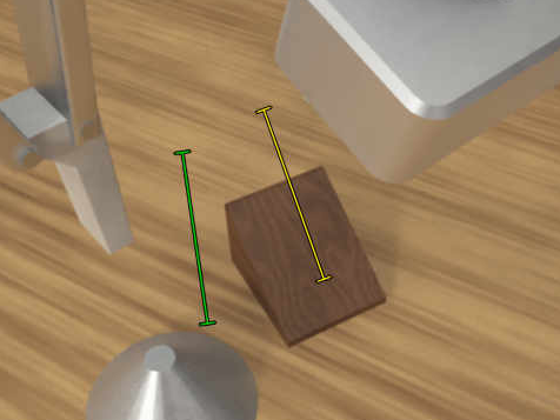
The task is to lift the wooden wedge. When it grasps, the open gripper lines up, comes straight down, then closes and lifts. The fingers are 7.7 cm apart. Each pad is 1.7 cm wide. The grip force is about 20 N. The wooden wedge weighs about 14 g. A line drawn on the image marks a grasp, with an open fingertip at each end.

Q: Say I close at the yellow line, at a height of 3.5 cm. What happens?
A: The fingers miss it, and close on air.
